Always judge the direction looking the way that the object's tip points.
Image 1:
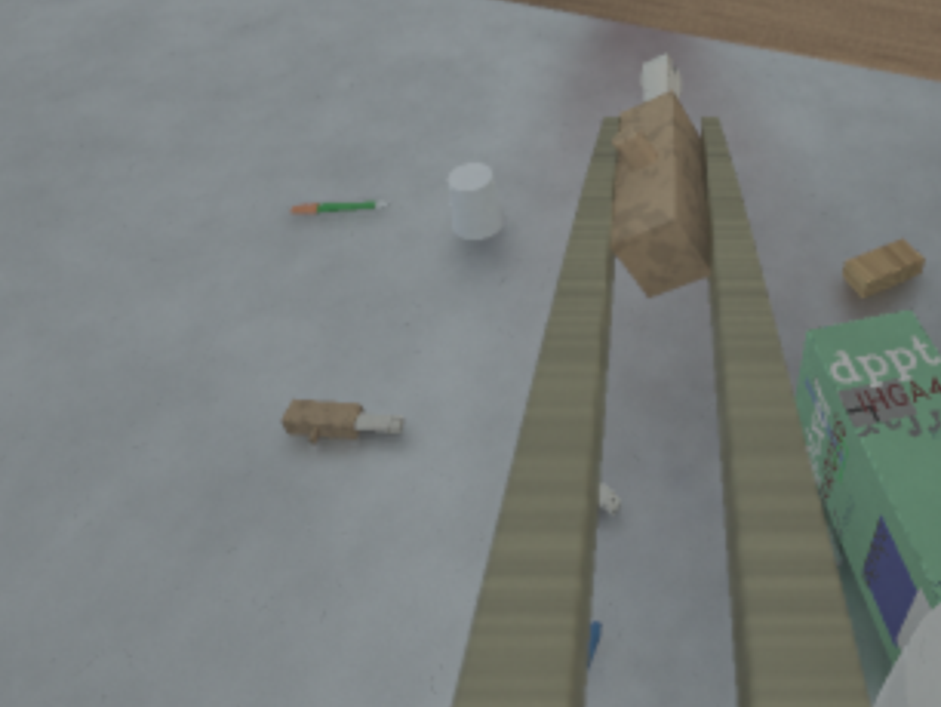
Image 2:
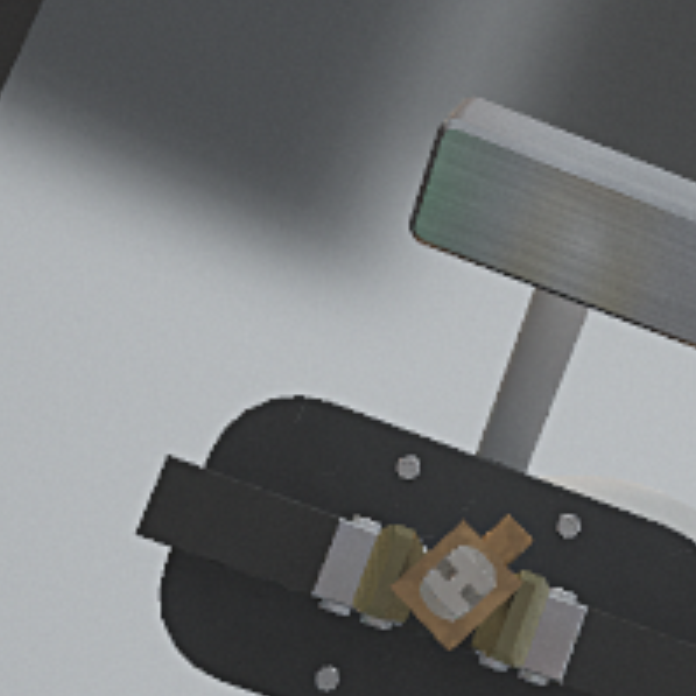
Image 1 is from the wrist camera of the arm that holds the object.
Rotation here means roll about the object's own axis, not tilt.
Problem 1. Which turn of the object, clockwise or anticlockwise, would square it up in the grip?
clockwise
